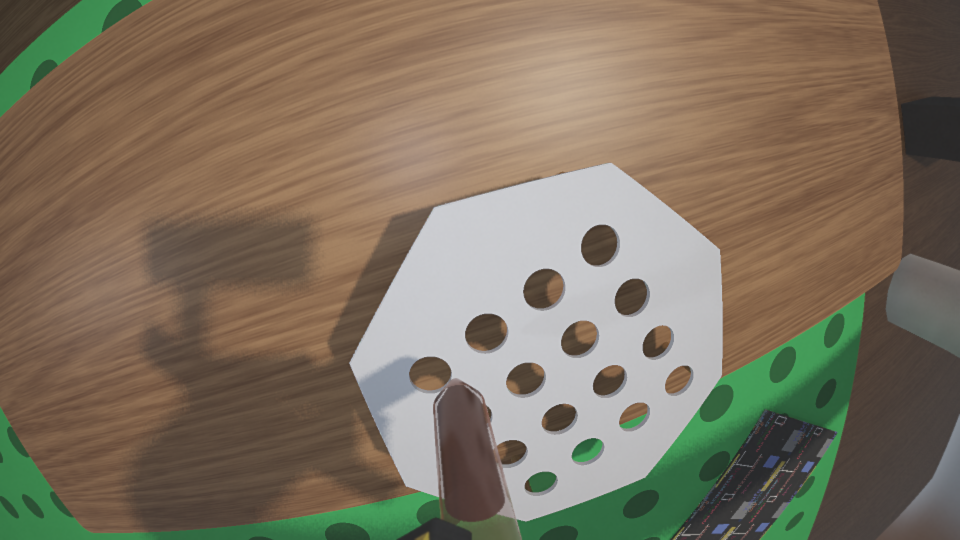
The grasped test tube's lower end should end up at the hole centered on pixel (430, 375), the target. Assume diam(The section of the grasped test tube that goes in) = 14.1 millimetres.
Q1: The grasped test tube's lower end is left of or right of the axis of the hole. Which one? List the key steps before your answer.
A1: Leading end at [455, 383], hole at [430, 375]
Gap along the axis ≈ 22.0 mm
Pushed straight in, it lands at [449, 350]
Its miss has a component of 22.0 px right
Scale that way ≈ 2.92 px/mm
Offset = 22.0 / 2.92 = 7.5 mm
Answer: Right

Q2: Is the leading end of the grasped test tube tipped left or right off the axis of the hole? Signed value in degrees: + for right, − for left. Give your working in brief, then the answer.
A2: Leading end at [455, 383]
50 mm back along its center line: [476, 510]
If it were straight, that would be at [483, 507]
The difference has a component of 6.9 px left
At about 5.15 px/mm, that's 6.9 / 5.15 = 1.3 mm
Its rear end leans asin(1.3 / 50) = 1° that way, so its leading end points right
Answer: 1

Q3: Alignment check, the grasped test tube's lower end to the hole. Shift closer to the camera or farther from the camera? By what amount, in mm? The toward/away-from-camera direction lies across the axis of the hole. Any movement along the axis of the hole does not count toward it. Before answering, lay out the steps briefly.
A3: Leading end at [455, 383], hole at [430, 375]
Gap along the axis ≈ 22.0 mm
Pushed straight in, it lands at [449, 350]
Its miss has a component of 21.8 px closer to the camera
Scale that way ≈ 2.57 px/mm
Offset = 21.8 / 2.57 = 8.5 mm
Answer: Farther, 8.5 mm
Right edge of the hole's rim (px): [451, 372]
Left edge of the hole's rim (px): [409, 378]
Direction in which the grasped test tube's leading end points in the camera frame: [-0.13, -0.27, 0.95]
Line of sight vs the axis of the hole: 29°
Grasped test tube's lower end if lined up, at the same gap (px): [434, 410]
